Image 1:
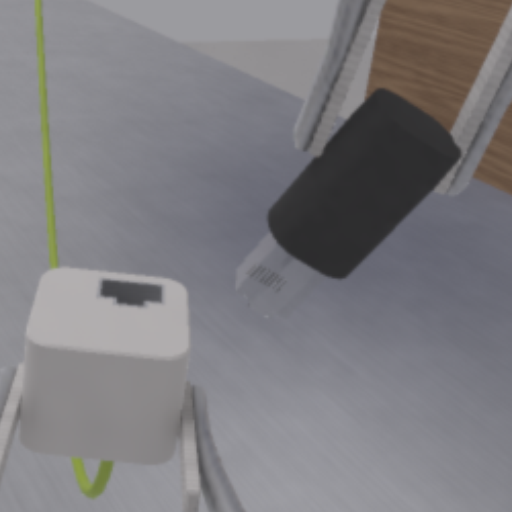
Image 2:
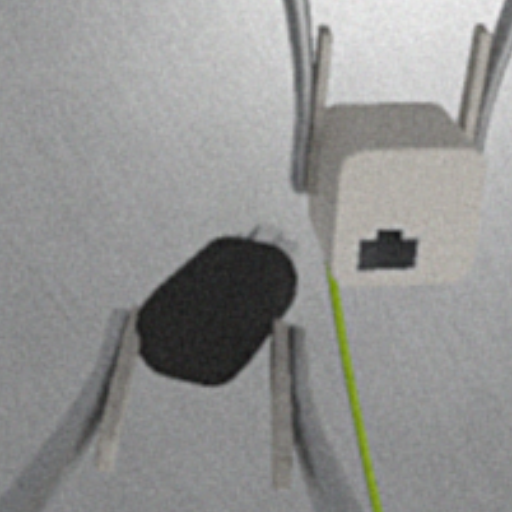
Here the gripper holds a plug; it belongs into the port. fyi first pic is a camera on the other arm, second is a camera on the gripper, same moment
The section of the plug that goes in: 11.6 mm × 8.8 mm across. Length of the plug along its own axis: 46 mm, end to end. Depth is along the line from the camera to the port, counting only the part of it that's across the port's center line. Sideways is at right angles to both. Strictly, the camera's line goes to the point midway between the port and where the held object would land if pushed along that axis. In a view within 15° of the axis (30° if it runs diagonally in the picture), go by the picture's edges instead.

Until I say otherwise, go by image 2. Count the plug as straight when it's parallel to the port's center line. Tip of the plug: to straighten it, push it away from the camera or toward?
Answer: Toward
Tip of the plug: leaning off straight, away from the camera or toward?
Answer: Away
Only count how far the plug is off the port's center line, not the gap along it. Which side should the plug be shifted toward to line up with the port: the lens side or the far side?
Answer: the far side
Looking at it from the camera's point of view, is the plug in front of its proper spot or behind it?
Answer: front
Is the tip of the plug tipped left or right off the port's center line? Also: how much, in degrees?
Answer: Right, 17°
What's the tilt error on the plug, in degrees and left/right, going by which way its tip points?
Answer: 17° right
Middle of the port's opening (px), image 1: (131, 290)
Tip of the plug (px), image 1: (259, 295)
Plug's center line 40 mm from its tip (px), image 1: (395, 147)
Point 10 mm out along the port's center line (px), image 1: (136, 245)
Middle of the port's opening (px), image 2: (387, 254)
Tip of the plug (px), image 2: (269, 252)
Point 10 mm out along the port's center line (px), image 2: (401, 282)
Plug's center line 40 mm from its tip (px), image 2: (202, 325)
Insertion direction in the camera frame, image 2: [-0.14, -0.35, 0.93]
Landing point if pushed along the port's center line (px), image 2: (265, 241)
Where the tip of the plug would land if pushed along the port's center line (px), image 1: (256, 313)
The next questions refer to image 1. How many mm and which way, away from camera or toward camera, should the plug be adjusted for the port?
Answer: 1.3 mm away from the camera.
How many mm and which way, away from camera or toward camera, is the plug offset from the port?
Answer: 1.3 mm toward the camera.
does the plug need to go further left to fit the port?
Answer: yes
